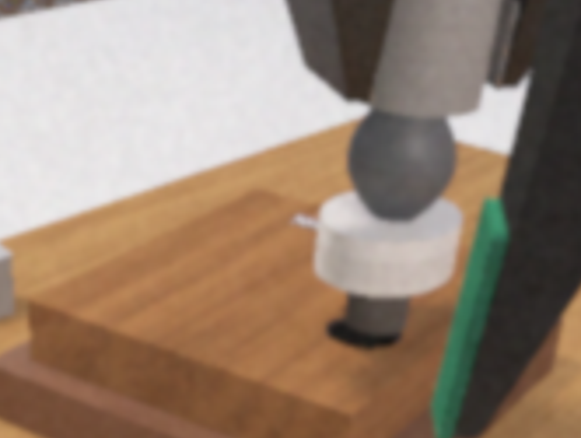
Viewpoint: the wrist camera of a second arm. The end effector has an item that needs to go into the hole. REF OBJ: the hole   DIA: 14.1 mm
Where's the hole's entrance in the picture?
(363, 332)
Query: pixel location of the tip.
(374, 322)
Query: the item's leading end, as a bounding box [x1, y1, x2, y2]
[345, 310, 404, 335]
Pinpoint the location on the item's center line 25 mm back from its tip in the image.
(394, 201)
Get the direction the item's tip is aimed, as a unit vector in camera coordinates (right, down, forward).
[-0.07, 0.86, 0.50]
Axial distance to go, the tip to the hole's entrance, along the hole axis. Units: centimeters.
0.39 cm
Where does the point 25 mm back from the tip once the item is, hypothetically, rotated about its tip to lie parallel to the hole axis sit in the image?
(389, 201)
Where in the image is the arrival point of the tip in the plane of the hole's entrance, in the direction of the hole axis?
(372, 339)
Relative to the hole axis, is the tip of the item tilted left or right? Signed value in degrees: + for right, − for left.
-2
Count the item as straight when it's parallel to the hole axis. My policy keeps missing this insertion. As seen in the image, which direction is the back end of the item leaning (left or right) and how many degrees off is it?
Right, 2 degrees
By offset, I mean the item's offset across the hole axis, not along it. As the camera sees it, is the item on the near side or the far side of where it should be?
the near side
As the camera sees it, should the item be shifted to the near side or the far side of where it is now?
the far side
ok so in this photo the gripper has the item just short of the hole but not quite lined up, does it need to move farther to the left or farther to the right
farther to the left
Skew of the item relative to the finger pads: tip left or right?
Left
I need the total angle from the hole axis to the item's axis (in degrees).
2 deg
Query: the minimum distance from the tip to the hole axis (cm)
0.37 cm
